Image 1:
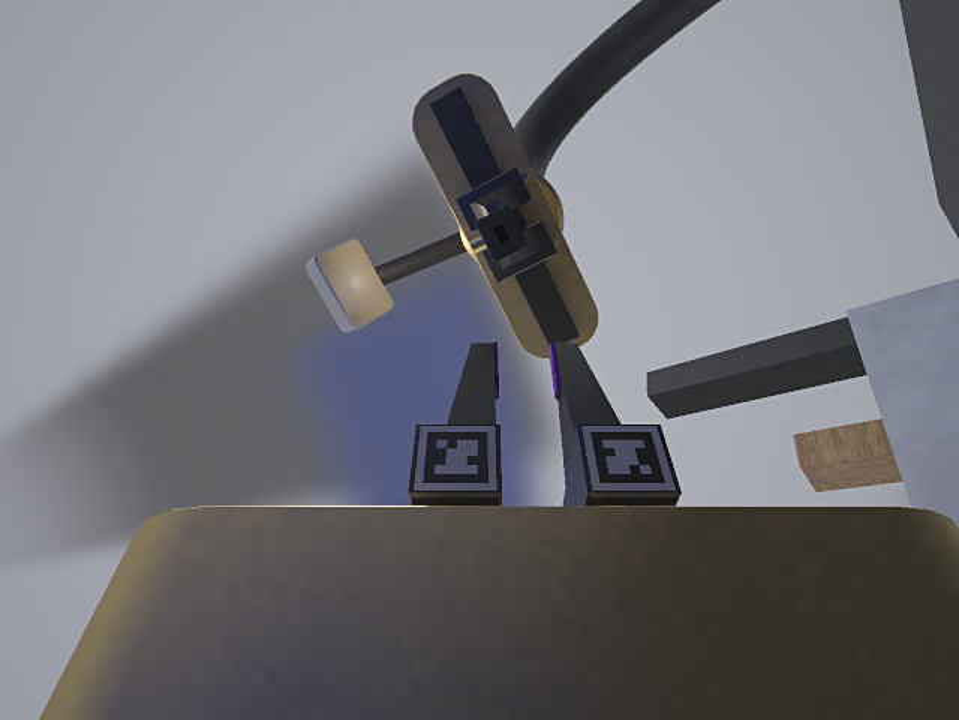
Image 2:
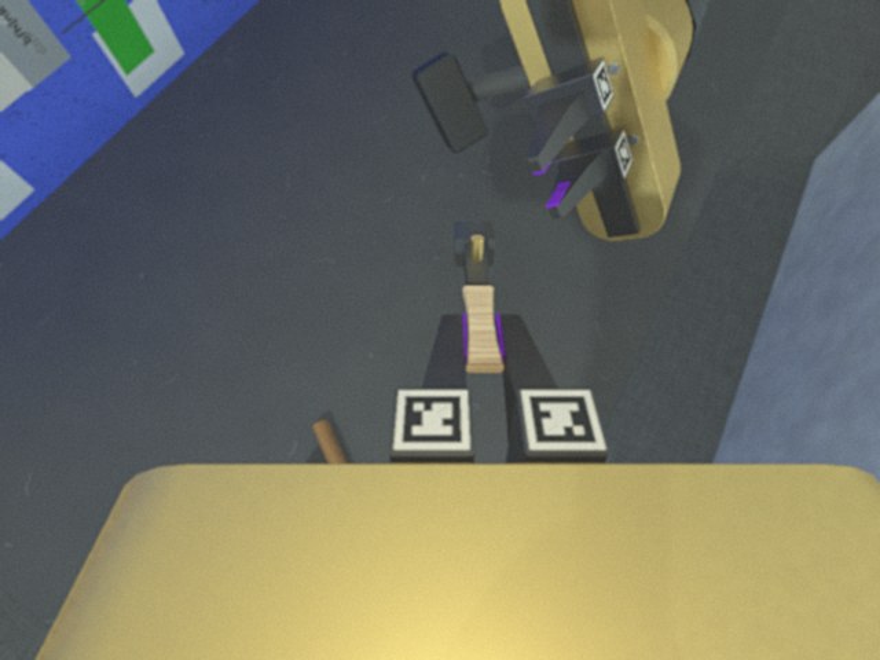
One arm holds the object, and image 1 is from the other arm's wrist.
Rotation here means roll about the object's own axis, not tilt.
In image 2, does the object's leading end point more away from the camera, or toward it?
Away
